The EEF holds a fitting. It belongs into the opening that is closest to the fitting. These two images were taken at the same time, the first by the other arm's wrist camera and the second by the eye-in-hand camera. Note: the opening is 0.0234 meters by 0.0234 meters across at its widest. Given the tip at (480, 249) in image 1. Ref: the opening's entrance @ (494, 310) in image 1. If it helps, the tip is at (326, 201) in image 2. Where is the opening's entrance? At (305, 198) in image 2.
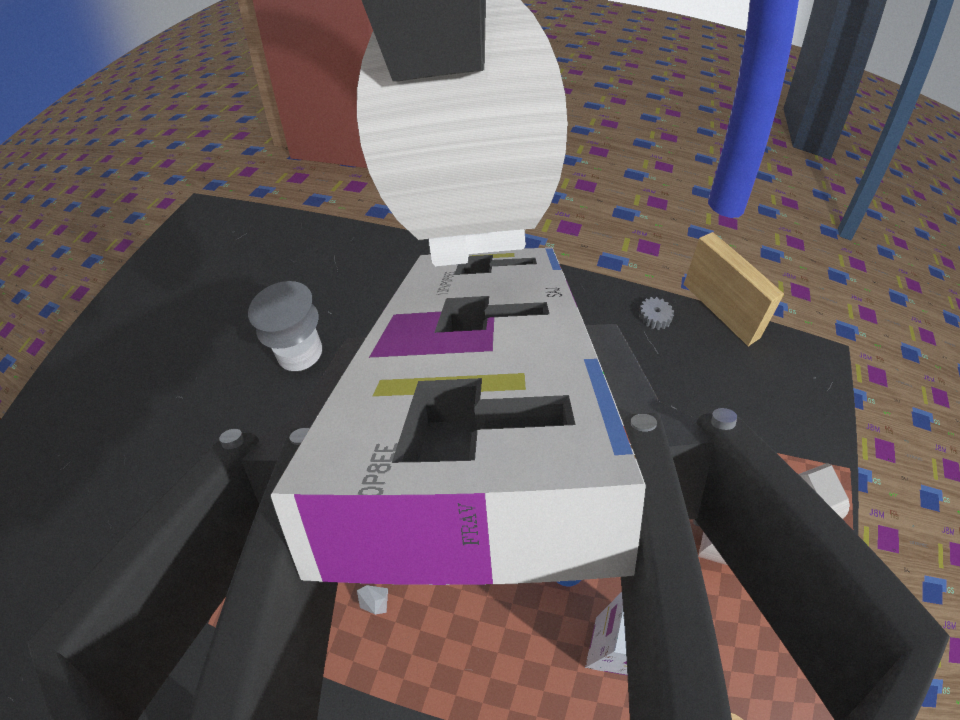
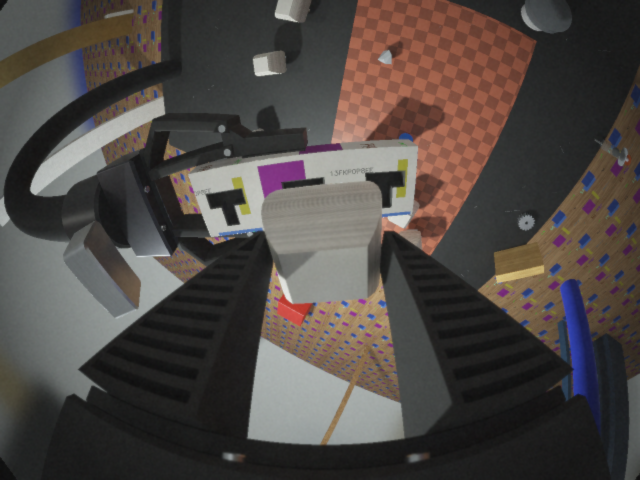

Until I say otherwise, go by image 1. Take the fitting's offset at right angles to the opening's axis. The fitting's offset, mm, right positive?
-2.2 mm

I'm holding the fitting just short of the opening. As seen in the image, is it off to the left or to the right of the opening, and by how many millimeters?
To the left, 2.2 mm

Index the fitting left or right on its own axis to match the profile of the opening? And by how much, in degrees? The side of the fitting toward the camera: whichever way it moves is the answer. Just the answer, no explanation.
Left, 1°

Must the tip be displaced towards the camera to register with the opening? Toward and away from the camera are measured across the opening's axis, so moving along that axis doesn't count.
Yes

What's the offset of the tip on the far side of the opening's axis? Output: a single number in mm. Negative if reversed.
12.0

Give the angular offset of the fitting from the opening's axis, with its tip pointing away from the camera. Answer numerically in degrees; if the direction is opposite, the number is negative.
4

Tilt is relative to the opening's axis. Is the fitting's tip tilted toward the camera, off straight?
No.

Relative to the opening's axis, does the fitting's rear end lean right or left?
Left

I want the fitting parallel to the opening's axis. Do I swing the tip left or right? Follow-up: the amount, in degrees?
Left, 2°
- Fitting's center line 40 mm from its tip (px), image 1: (463, 88)
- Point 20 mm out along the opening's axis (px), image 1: (488, 226)
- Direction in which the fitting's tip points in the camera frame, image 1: [0.10, 0.88, 0.46]
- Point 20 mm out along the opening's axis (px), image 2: (305, 215)
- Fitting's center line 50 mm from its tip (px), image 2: (326, 260)
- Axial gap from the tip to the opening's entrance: 12.4 mm
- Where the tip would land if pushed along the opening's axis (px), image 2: (324, 192)
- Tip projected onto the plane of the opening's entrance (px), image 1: (484, 296)

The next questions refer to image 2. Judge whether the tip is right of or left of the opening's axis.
Right

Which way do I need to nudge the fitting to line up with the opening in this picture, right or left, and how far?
Left, 11.8 mm

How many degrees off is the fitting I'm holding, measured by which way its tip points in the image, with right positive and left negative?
4°

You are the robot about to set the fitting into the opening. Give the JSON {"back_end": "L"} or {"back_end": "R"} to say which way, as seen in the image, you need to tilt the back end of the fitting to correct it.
{"back_end": "R"}
